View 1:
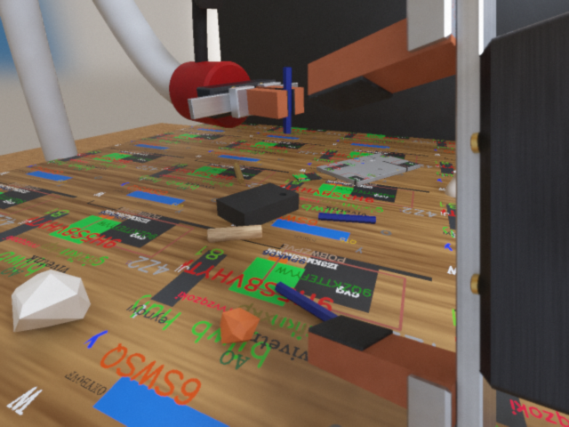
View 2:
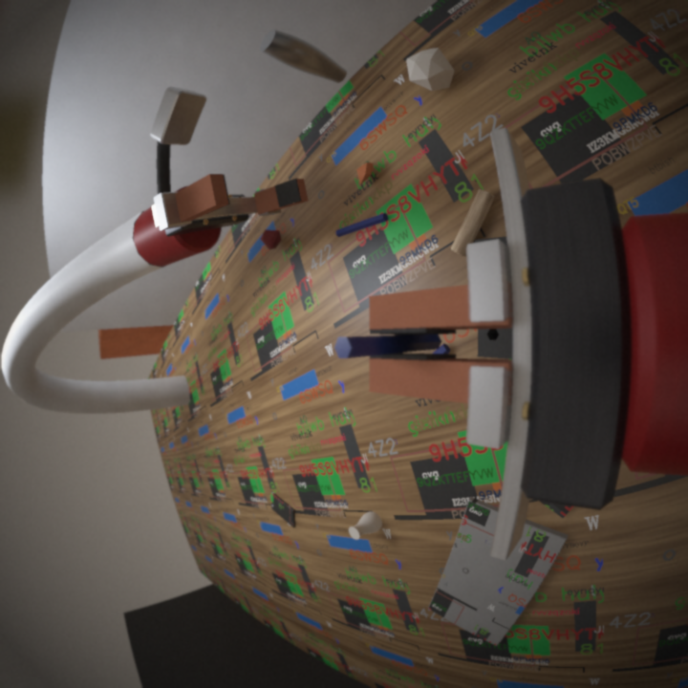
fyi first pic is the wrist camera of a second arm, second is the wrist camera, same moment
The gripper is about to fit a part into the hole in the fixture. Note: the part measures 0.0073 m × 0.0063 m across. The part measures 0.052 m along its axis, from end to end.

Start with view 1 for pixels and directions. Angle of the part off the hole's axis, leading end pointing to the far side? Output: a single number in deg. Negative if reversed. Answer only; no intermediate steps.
2
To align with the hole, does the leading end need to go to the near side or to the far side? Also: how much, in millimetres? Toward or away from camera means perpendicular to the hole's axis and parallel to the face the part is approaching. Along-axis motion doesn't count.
Far side, 3.1 mm
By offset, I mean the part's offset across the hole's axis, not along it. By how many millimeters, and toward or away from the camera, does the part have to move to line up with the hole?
3.1 mm away from the camera.
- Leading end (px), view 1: [287, 133]
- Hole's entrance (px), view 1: [283, 194]
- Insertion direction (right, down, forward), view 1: [-0.01, 0.90, 0.43]
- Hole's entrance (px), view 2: [492, 334]
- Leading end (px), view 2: [434, 341]
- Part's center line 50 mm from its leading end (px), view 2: [348, 347]
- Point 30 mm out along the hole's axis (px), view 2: [472, 337]
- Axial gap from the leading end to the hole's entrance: 59.7 mm
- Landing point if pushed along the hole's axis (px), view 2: [485, 334]
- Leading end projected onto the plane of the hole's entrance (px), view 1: [286, 195]
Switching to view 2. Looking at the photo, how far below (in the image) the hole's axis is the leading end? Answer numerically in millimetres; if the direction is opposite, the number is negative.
-0.6
